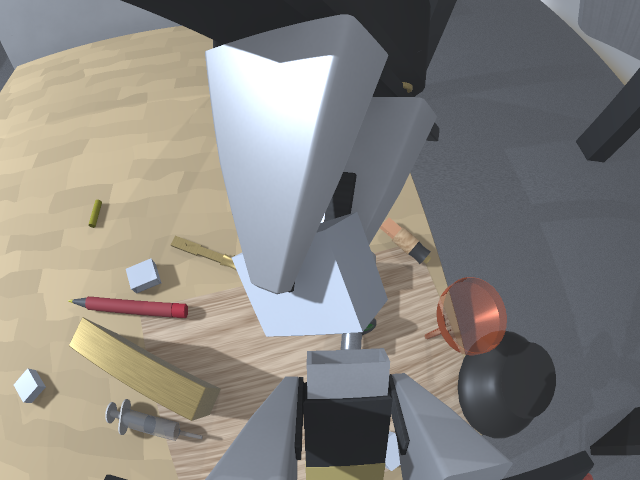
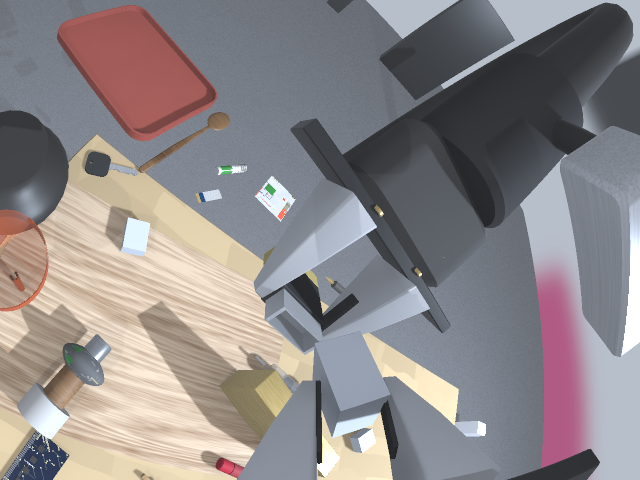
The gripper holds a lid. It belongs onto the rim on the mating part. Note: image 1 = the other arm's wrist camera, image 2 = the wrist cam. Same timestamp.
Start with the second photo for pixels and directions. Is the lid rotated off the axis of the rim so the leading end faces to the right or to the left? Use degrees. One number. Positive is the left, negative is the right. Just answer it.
10.9
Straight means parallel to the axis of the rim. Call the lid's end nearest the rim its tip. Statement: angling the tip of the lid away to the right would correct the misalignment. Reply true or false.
true
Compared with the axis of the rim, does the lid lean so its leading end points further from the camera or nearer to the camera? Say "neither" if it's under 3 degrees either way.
nearer
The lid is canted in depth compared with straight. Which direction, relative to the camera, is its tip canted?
Toward the camera
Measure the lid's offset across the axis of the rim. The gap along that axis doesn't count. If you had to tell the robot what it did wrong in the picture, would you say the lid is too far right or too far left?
I'd say it's too far right.
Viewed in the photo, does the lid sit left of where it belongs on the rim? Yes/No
No
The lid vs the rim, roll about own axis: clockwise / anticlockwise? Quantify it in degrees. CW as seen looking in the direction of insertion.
35.2 degrees clockwise
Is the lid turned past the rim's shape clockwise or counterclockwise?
clockwise
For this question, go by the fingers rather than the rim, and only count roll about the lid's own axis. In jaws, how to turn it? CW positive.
-3.6°
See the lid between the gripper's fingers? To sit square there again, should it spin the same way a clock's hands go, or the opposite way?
It should spin the opposite way to a clock's hands, by 3.6°.
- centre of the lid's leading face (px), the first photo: (325, 320)
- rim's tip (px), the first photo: (347, 356)
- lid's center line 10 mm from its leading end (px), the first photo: (311, 286)
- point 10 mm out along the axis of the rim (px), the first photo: (347, 326)
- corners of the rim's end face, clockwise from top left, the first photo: (306, 350), (383, 348), (390, 361), (306, 365)
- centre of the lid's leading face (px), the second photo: (333, 359)
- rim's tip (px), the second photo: (295, 332)
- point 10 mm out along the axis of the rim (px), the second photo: (296, 350)
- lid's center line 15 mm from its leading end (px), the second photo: (348, 396)
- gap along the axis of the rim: 16 mm
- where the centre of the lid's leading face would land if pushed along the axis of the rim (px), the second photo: (328, 329)
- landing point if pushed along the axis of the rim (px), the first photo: (325, 374)
